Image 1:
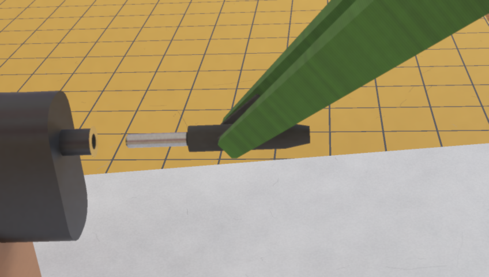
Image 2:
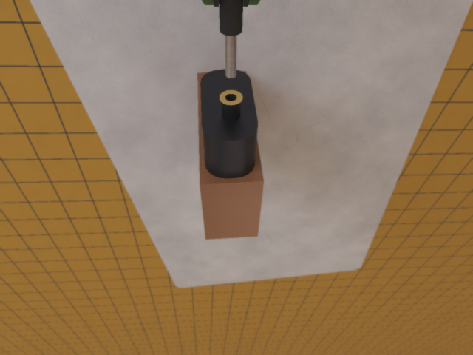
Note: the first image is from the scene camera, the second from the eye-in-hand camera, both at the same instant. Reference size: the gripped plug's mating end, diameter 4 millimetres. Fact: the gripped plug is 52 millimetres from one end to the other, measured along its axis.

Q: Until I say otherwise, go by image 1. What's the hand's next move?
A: It's lined up and straight, so slide it straight in.

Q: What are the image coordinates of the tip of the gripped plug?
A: (126, 141)

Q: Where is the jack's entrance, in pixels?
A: (93, 141)

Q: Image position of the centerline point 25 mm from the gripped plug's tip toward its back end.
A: (213, 138)

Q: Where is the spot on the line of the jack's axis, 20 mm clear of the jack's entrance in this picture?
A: (162, 139)

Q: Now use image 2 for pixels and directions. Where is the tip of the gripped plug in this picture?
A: (231, 76)

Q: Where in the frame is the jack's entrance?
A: (231, 97)

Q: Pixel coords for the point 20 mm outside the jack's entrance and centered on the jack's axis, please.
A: (231, 50)

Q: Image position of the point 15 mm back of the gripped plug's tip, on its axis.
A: (231, 38)

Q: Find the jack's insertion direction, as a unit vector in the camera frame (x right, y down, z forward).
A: [0.00, 0.63, 0.78]

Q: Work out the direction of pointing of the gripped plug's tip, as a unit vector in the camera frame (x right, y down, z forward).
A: [0.00, 0.63, 0.78]

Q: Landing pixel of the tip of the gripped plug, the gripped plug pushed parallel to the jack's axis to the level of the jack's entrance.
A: (231, 97)

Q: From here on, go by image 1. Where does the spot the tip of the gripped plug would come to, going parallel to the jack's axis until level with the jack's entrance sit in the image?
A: (93, 142)
